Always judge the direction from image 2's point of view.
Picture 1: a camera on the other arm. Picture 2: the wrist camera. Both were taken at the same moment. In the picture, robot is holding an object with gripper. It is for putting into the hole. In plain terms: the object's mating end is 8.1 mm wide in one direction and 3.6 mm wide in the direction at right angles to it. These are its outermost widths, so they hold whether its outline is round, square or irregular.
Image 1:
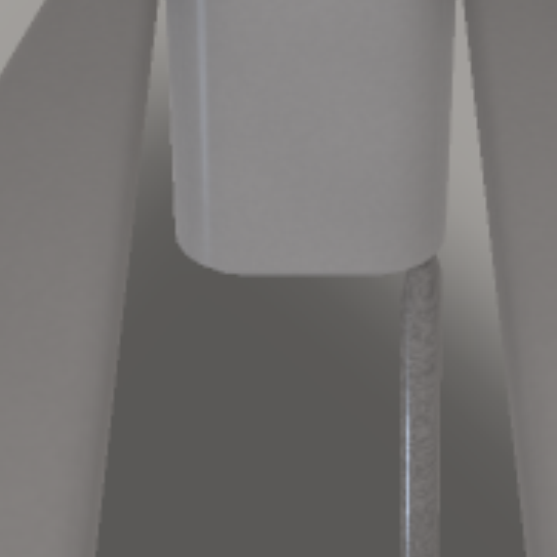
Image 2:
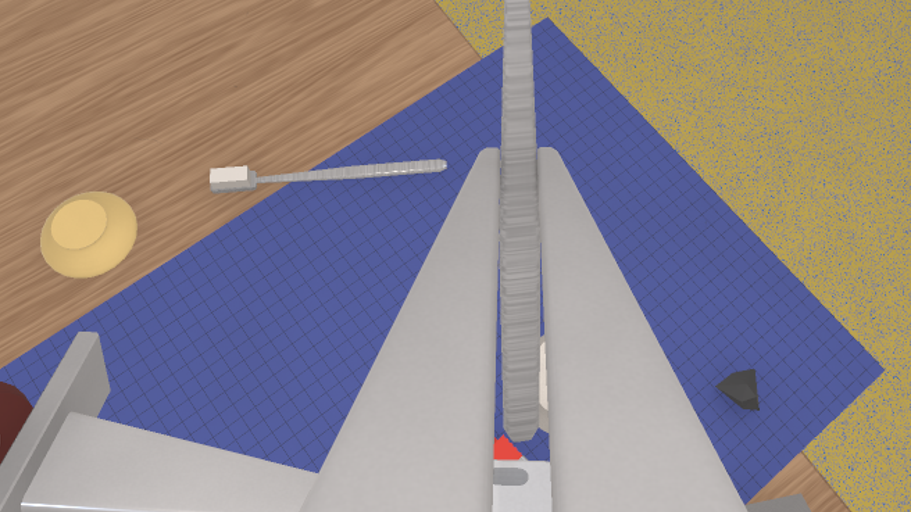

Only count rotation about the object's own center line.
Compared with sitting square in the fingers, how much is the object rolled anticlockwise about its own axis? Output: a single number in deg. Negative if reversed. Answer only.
9
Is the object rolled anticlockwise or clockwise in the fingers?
Anticlockwise
